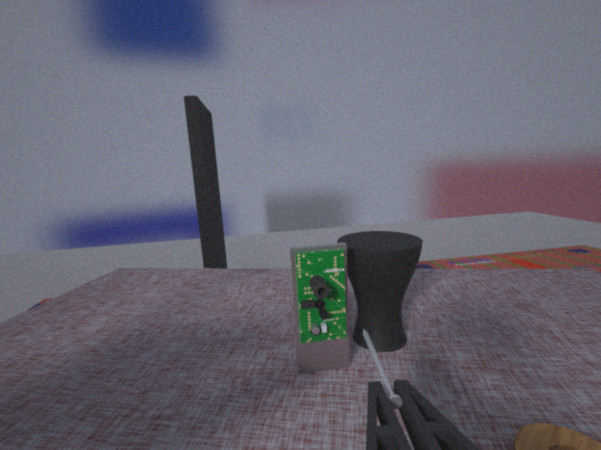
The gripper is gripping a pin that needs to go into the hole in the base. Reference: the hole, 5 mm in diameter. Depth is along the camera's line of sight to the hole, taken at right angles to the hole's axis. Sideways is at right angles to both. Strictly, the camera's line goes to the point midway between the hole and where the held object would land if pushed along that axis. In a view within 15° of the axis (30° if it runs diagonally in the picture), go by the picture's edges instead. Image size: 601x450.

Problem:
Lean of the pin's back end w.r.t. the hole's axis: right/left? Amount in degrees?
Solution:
Left, 7°

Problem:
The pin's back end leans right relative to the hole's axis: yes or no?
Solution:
No

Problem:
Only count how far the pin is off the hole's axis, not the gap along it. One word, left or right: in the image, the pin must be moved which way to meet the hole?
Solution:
left

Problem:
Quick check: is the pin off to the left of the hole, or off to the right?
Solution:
It's off to the right.

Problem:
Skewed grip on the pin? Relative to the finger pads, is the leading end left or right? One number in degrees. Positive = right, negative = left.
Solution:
0

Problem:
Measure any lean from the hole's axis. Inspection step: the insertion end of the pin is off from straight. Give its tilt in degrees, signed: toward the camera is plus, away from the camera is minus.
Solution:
2°

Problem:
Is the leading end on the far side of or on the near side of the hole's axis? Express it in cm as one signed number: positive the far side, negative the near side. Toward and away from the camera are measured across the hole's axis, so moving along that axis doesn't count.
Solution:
0.86

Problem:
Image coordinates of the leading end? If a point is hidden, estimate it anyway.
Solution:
[363, 329]

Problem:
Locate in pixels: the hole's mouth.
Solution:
[321, 291]

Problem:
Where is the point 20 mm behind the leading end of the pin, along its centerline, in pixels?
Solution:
[375, 356]

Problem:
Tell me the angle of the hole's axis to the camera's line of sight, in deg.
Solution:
26°

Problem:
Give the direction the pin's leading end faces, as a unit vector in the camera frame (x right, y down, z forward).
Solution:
[-0.06, -0.27, 0.96]

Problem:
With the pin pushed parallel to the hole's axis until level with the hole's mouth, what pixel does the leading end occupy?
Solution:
[340, 295]

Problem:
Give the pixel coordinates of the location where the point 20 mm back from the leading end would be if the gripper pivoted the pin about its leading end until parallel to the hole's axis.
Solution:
[379, 352]
